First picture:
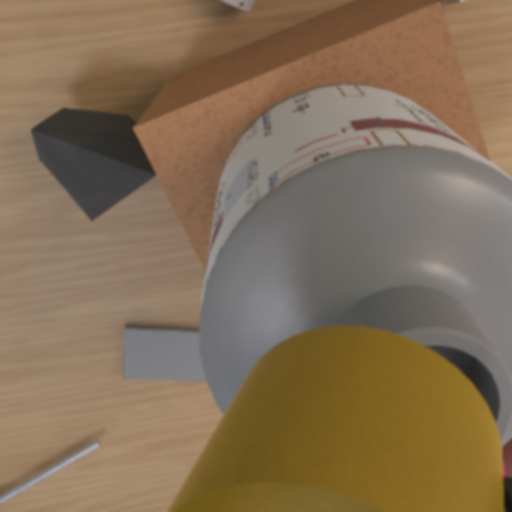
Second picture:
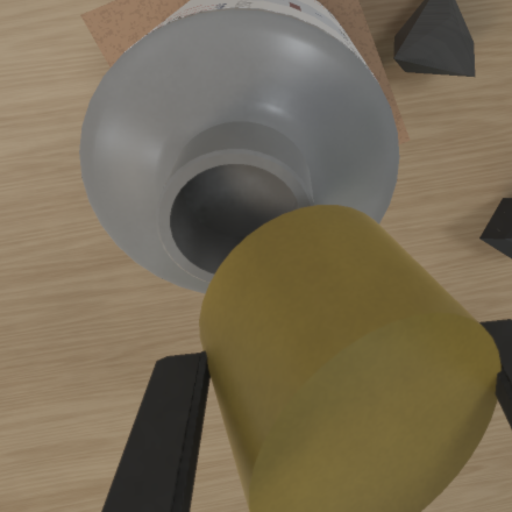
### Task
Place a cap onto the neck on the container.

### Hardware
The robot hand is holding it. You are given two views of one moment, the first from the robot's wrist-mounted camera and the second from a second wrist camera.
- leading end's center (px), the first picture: (363, 443)
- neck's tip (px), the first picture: (423, 413)
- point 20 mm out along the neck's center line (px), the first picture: (458, 502)
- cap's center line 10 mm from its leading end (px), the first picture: (349, 494)
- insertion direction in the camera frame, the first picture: [-0.09, -0.31, 0.95]
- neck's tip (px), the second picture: (236, 222)
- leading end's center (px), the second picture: (304, 298)
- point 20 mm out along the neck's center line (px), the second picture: (227, 287)
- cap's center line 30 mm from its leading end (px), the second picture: (389, 438)
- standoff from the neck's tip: 0.015 m
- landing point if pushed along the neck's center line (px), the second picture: (301, 249)
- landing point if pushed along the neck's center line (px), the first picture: (348, 380)
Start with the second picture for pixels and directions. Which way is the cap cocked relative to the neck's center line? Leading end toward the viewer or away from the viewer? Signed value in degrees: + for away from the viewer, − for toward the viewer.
1
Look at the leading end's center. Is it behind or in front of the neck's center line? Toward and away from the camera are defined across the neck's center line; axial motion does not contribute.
behind
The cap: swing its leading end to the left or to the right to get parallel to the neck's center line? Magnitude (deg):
right, 20°
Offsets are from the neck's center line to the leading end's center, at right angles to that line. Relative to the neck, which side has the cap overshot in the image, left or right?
Right
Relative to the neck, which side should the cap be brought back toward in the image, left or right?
Left
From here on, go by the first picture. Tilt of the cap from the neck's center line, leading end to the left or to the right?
right
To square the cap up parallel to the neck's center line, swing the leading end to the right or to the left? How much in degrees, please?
left, 19°
